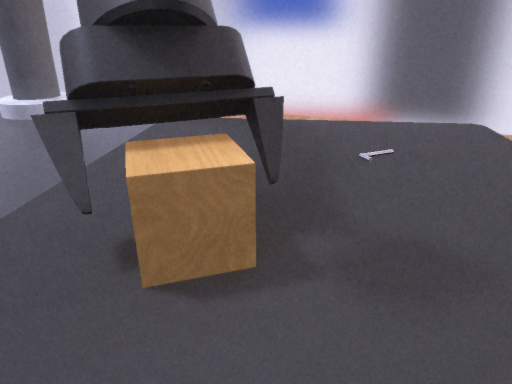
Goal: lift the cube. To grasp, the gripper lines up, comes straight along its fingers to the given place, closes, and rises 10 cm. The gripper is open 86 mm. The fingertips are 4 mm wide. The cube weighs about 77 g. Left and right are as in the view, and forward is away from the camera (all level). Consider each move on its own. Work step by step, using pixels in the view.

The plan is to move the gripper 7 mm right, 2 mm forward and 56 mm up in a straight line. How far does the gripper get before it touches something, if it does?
Path of the gripper's tip: [188, 196] to [195, 75]
Height above the table: 27 mm to 83 mm
Nothing is in the way.
Answer: All the way

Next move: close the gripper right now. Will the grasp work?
Open fingertips: [91, 212] and [270, 183]
Their height above the table: 27 mm
Way in: clear.
The fingers overlap it by 32 mm from their tips.
Width at the pads: 51 mm
Once gripped, the pads press on it head-on.
Weight: about 77 g
Center of mass: [188, 202]
The pads can hold that.
Answer: Yes.

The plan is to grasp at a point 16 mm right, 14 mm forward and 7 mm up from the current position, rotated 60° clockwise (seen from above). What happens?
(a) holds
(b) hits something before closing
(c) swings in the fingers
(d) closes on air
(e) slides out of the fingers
Open fingertips: [167, 157] and [297, 193]
Their height above the table: 34 mm
Way in: clear.
The fingers overlap it by 20 mm from their tips.
They meet a corner or a slope.
That's too steep for friction to hold.
Answer: e

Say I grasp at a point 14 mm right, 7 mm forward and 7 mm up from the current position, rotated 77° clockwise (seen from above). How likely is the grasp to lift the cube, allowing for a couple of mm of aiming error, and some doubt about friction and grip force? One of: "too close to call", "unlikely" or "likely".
Open fingertips: [180, 155] and [271, 209]
Their height above the table: 34 mm
Way in: clear.
The fingers overlap it by 22 mm from their tips.
Width at the pads: 52 mm
Once gripped, the pads press on it about 5° from head-on.
Weight: about 77 g
Center of mass: [188, 202]
The pads can hold that.
Answer: likely

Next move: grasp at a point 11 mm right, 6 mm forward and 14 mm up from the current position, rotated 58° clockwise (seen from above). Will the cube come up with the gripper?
Open fingertips: [151, 149] and [289, 183]
Their height above the table: 41 mm
Way in: clear.
The fingers overlap it by 14 mm from their tips.
They meet a corner or a slope.
That's too steep for friction to hold.
Answer: No

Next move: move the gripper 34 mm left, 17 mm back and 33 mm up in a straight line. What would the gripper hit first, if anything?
Path of the gripper's tip: [188, 196] to [91, 139]
Height above the table: 27 mm to 60 mm
After 24 mm, a finger hits the cube at [230, 138].
Answer: The cube
